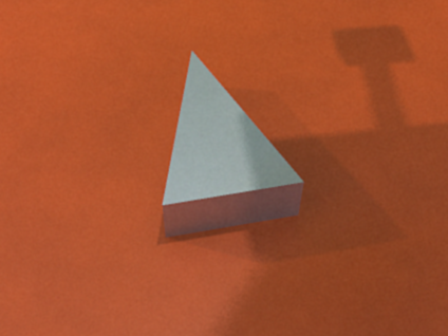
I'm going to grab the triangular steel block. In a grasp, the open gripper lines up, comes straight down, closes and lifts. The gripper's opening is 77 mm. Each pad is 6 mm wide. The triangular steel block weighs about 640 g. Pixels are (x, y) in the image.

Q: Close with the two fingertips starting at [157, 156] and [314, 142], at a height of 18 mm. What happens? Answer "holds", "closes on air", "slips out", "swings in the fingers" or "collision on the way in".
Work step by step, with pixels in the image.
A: Way in: clear.
The fingers overlap it by 7 mm from their tips.
Width at the pads: 46 mm
Once gripped, the pads press on it about 20° from head-on.
Weight: about 640 g
Center of mass: [217, 156], 1 mm horizontally from the middle of where it's gripped
The pads can hold that.
Answer: holds
